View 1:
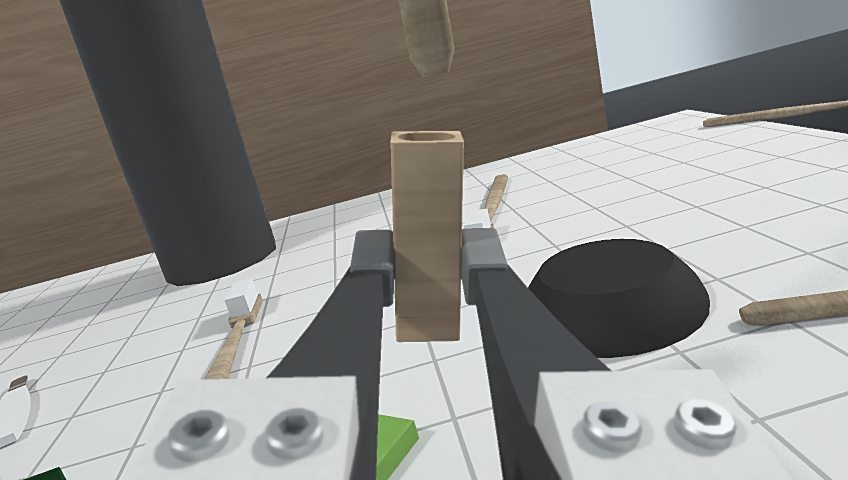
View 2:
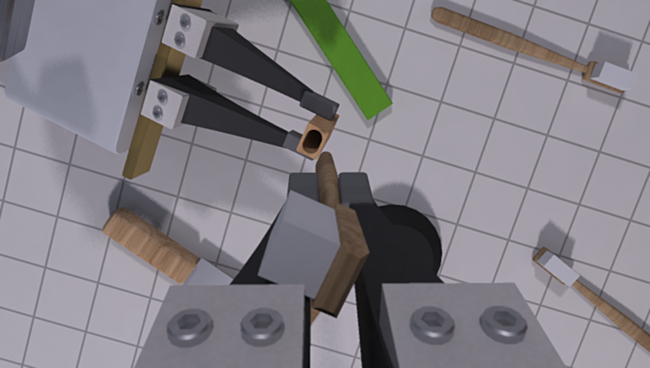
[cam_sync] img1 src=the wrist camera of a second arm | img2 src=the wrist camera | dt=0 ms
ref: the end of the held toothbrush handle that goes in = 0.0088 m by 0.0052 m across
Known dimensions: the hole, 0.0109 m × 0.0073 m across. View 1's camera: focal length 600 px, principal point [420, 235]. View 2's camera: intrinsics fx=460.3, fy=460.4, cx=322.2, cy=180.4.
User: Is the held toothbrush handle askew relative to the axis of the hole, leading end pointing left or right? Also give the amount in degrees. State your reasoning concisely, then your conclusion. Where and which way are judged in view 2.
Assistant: Leading end at [323, 160]
50 mm back along its center line: [327, 184]
If it were straight, that would be at [300, 204]
The difference has a component of 26.2 px right
At about 3.3 px/mm, that's 26.2 / 3.3 = 7.9 mm
Its back end leans asin(7.9 / 50) = 9° that way, so its leading end points left
Final answer: 9° left

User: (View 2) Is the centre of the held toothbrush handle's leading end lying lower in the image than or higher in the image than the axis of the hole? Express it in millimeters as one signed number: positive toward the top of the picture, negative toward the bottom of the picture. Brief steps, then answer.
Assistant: Leading end at [323, 160], hole at [312, 141]
Gap along the axis ≈ 10.5 mm
Pushed straight in, it lands at [327, 153]
Its miss has a component of 11.7 px toward the bottom of the picture
Scale that way ≈ 2.29 px/mm
Offset = 11.7 / 2.29 = 5.1 mm
Final answer: -5.1

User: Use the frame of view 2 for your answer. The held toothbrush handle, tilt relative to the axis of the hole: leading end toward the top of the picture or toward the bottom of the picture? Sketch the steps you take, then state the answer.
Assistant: Leading end at [323, 160]
50 mm back along its center line: [327, 184]
If it were straight, that would be at [300, 204]
The difference has a component of 20.5 px toward the top of the picture
At about 3.14 px/mm, that's 20.5 / 3.14 = 6.5 mm
Its back end leans asin(6.5 / 50) = 7° that way, so its leading end points toward the bottom of the picture
Final answer: down

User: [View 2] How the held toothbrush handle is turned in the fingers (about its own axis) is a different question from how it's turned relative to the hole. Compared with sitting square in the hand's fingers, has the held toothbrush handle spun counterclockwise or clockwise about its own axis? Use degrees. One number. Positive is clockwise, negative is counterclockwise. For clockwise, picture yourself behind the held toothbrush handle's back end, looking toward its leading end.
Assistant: 25

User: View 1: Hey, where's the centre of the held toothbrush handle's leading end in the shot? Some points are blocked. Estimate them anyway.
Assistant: [435, 74]

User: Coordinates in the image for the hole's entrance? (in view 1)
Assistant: [426, 136]

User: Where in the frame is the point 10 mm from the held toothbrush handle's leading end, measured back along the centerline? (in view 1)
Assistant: [426, 20]

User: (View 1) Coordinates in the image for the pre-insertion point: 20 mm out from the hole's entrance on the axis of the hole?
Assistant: [426, 24]

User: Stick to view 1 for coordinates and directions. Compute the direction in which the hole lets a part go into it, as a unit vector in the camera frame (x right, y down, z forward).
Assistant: [0.01, 0.93, 0.37]

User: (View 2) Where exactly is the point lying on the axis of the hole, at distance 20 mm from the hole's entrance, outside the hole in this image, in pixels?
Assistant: [303, 153]

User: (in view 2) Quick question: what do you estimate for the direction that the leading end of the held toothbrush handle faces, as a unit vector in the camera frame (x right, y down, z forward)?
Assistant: [-0.02, -0.18, 0.98]

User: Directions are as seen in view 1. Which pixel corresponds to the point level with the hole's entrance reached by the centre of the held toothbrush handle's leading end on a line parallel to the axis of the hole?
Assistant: [435, 127]

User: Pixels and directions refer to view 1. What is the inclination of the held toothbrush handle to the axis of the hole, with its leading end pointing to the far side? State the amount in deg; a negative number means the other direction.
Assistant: -5
